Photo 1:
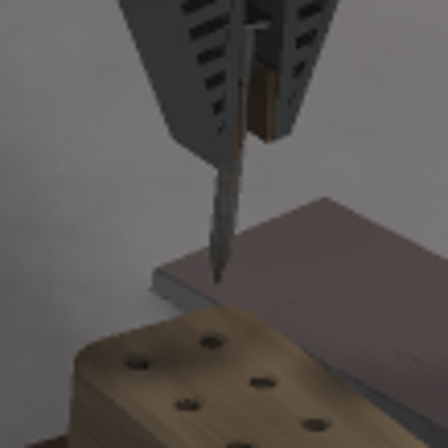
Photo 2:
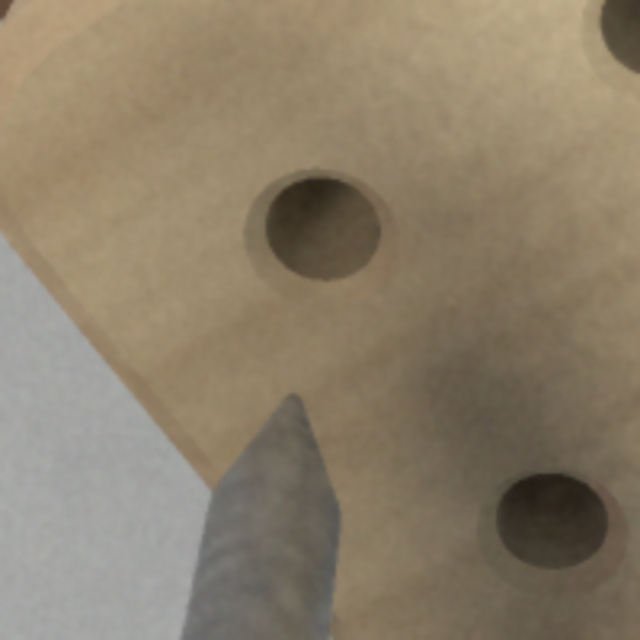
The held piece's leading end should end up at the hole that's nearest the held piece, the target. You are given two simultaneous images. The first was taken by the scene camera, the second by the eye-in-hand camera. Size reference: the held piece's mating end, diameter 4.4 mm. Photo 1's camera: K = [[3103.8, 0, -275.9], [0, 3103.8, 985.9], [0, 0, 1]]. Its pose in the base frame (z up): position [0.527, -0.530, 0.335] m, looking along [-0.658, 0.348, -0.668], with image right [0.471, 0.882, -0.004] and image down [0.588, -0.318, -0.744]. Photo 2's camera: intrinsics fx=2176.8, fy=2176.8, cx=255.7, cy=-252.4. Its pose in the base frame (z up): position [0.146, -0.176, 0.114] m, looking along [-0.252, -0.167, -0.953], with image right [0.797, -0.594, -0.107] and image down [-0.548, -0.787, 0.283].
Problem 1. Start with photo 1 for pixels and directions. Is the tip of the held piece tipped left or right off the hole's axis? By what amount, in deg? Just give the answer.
0°
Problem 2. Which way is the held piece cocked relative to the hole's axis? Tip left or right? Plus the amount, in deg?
0°
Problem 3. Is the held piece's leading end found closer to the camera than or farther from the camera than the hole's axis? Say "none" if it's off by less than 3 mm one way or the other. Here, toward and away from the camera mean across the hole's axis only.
none
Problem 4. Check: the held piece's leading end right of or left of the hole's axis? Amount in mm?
0 mm
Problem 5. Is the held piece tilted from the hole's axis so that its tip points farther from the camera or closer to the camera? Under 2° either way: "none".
none
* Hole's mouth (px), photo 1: [211, 339]
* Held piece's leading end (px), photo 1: [216, 284]
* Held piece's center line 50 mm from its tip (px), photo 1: [245, 28]
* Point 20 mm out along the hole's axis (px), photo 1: [222, 243]
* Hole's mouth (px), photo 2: [321, 239]
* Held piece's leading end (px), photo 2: [292, 401]
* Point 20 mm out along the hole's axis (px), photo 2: [271, 550]
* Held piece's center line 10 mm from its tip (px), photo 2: [263, 583]
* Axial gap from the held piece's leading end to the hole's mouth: 12 mm
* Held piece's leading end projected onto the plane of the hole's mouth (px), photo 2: [318, 240]
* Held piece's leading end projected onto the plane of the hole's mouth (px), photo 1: [210, 339]
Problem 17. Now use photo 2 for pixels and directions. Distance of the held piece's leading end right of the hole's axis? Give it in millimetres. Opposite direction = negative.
0
